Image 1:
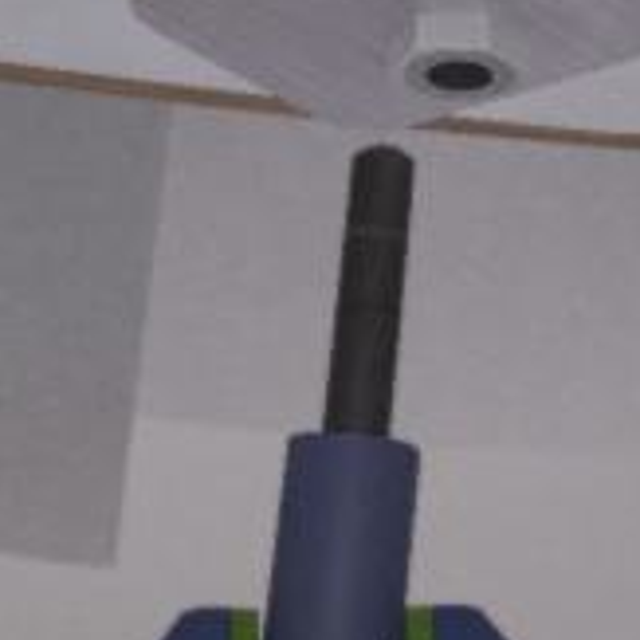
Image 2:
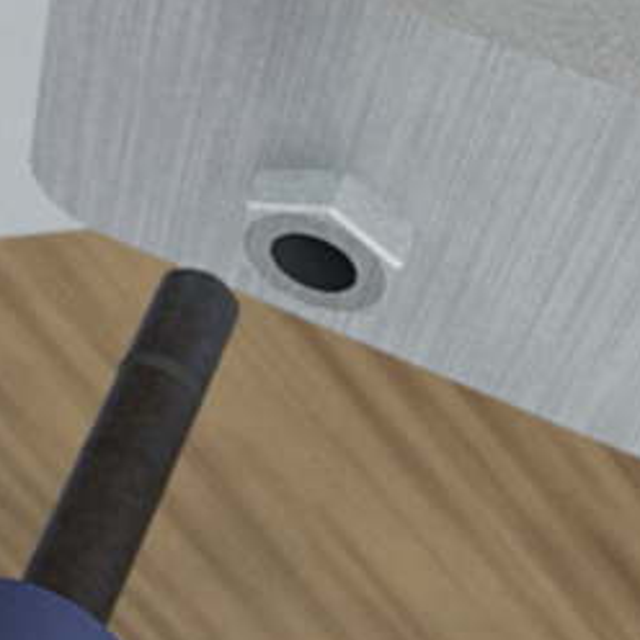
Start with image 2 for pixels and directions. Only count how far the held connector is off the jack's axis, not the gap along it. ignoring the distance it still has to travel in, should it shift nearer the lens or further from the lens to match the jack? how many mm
further from the lens, 2.9 mm

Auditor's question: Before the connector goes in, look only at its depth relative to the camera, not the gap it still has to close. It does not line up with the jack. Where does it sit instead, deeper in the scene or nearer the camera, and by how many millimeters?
Nearer the camera, 2.9 mm

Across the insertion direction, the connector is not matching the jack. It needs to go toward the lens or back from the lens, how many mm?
Back from the lens, 2.9 mm.

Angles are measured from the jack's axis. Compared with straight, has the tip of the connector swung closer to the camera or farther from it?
farther

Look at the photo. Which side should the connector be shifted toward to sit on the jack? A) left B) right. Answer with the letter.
B

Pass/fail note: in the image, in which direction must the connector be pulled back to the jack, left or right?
Right

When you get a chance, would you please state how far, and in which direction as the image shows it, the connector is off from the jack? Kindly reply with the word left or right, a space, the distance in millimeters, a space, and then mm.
left 6.8 mm
